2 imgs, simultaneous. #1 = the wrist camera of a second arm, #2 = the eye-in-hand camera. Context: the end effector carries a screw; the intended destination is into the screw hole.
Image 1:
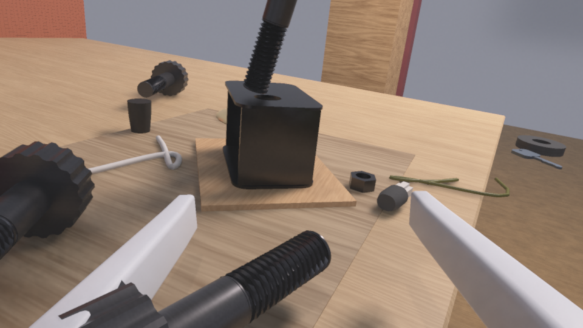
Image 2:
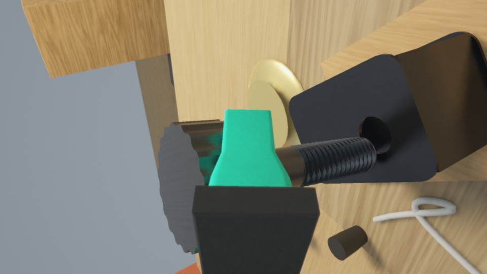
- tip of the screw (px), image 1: [254, 88]
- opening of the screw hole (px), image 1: [267, 97]
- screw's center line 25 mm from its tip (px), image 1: [264, 56]
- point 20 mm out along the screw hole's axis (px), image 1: [269, 69]
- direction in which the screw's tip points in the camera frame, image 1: [-0.33, 0.85, 0.41]
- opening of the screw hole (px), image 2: [374, 135]
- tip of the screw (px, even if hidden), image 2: [361, 154]
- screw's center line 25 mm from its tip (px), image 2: [328, 160]
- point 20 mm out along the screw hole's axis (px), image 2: [346, 147]
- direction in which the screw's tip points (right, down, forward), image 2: [0.85, -0.09, 0.53]
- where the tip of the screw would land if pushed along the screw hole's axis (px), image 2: [367, 152]
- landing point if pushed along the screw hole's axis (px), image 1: [254, 94]
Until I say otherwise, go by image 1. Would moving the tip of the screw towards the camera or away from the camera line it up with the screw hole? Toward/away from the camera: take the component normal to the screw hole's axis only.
towards
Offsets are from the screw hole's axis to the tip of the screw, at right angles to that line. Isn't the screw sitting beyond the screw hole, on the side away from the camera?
Yes
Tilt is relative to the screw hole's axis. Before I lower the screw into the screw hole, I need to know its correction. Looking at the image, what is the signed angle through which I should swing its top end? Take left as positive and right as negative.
13°
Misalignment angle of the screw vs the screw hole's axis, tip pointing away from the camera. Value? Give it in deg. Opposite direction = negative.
+6
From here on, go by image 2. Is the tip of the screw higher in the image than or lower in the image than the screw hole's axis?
lower
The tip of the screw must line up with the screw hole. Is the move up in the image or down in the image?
up
